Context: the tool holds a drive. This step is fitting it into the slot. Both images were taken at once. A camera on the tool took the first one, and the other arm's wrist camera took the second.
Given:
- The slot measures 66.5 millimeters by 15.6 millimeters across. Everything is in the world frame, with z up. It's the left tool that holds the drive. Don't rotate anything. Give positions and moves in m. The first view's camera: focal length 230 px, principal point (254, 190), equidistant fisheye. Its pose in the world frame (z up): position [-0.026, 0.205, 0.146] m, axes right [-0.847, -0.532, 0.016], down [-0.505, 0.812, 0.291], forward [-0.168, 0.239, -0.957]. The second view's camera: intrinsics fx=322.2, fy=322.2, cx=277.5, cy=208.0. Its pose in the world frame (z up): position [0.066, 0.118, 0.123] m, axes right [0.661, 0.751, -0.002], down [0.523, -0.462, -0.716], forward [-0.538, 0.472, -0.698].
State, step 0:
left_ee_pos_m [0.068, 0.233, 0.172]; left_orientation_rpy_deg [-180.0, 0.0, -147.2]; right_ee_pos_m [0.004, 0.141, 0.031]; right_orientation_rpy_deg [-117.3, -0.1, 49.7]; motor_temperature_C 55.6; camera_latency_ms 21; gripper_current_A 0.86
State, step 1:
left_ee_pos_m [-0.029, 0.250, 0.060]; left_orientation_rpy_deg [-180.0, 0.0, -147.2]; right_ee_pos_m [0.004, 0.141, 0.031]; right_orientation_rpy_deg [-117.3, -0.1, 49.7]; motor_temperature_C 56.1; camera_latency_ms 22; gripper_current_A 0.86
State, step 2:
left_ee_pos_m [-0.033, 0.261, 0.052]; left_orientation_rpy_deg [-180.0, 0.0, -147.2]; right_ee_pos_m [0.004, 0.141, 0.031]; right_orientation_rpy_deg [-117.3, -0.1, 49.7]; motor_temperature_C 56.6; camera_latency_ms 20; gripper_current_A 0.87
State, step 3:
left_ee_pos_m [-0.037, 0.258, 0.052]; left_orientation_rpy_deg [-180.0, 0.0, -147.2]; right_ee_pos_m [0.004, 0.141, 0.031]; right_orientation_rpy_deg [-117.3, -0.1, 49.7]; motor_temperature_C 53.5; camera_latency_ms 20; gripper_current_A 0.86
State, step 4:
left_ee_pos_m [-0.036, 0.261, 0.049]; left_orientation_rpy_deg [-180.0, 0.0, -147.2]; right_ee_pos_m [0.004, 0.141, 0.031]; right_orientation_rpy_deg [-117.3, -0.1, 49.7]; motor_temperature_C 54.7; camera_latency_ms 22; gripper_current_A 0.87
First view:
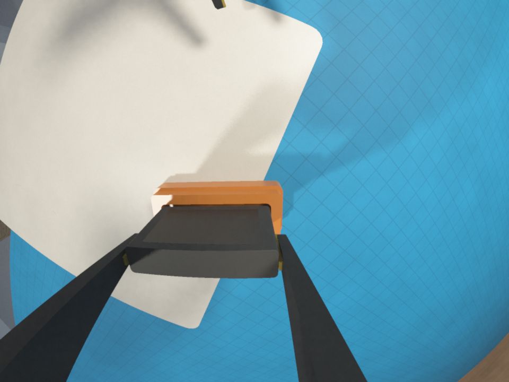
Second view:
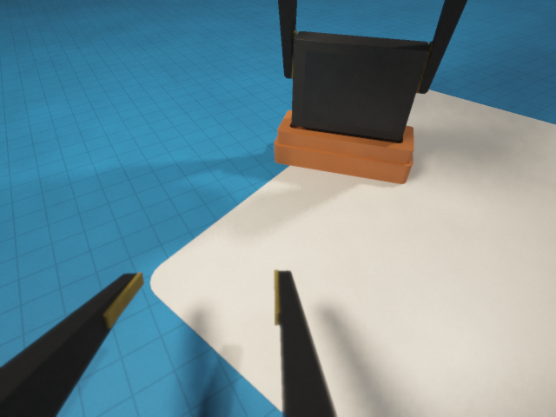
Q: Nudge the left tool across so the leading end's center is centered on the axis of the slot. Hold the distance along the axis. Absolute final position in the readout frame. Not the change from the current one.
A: [-0.036, 0.261, 0.049]
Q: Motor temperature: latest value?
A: 54.7 C
